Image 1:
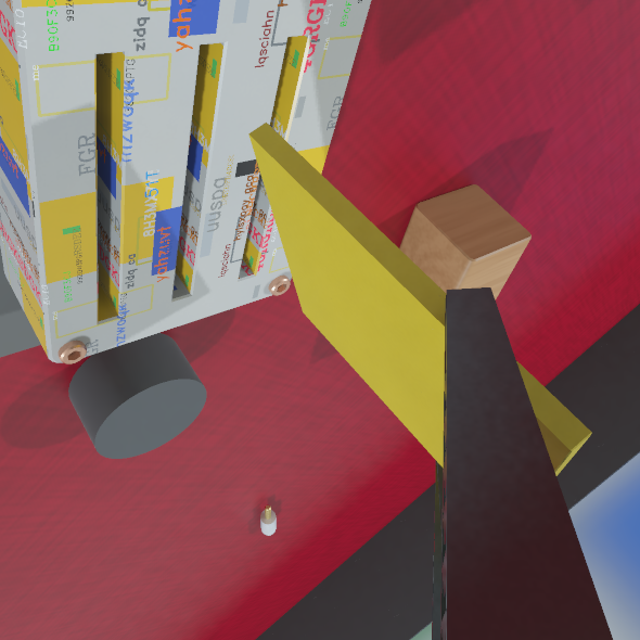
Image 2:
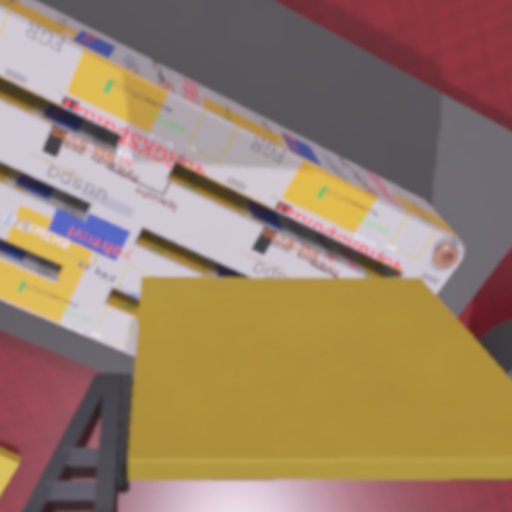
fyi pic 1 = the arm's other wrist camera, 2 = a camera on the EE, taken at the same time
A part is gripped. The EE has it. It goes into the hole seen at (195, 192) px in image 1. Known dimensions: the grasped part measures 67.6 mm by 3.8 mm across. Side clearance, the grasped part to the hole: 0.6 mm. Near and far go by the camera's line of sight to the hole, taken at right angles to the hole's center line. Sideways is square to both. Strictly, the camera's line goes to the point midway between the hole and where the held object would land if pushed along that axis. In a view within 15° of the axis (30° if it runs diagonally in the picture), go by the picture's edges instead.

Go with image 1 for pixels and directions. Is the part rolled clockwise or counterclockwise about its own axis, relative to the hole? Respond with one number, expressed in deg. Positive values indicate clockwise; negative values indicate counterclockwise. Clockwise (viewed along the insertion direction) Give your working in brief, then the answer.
Across its leading end, its midline runs from [280, 240] to [294, 231]
Matched to the hole, that would run from [280, 238] to [294, 233]
So it's rolled about 25° counterclockwise
Final answer: -25
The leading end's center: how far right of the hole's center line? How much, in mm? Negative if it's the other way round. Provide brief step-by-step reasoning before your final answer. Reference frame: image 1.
Leading end at [287, 235], hole at [195, 192]
Gap along the axis ≈ 20.0 mm
Pushed straight in, it lands at [241, 180]
Its miss has a component of 43.2 px right
Scale that way ≈ 4.41 px/mm
Offset = 43.2 / 4.41 = 9.8 mm
Final answer: 9.8
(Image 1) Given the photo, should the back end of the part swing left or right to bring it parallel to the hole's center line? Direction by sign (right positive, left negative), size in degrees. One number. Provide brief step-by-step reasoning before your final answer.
Leading end at [287, 235]
30 mm back along its center line: [376, 329]
If it were straight, that would be at [368, 332]
The difference has a component of 8.4 px right
At about 5.03 px/mm, that's 8.4 / 5.03 = 1.7 mm
Its back end leans asin(1.7 / 30) = 3° that way, so its leading end points left
Final answer: -3
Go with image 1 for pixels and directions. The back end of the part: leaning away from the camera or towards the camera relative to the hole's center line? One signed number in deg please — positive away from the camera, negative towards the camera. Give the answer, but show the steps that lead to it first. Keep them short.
Leading end at [287, 235]
30 mm back along its center line: [376, 329]
If it were straight, that would be at [368, 332]
The difference has a component of 2.5 px away from the camera
At about 2.02 px/mm, that's 2.5 / 2.02 = 1.2 mm
Its back end leans asin(1.2 / 30) = 2° that way, so its leading end points towards the camera
Final answer: 2
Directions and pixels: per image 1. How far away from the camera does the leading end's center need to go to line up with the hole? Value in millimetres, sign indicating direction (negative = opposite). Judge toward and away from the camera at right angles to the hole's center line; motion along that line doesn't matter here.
-6.8
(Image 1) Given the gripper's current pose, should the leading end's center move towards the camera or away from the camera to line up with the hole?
towards
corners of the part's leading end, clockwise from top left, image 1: [247, 133], [265, 121], [313, 303], [302, 311]
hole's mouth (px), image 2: [252, 288]
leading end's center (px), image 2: [281, 284]
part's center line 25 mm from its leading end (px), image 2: [298, 329]
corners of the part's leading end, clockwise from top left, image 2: [141, 276], [420, 277], [418, 291], [141, 291]
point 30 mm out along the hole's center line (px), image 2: [262, 344]
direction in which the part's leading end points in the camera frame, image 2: [-0.02, -0.41, 0.91]
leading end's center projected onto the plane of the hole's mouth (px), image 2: [272, 251]
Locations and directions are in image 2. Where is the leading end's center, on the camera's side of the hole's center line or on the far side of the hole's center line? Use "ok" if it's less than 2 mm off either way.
camera's side
